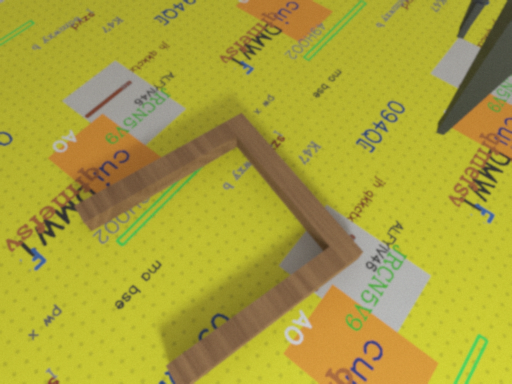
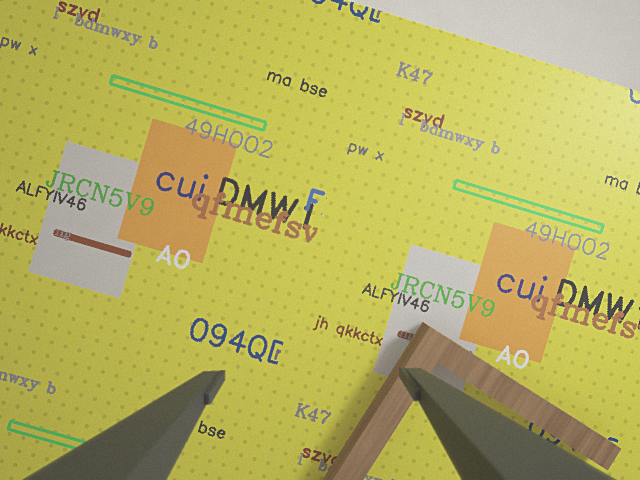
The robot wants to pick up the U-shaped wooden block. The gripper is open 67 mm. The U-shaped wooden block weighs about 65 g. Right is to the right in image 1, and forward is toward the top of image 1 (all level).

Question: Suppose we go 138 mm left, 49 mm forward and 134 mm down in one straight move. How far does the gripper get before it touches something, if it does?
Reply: About 170 mm
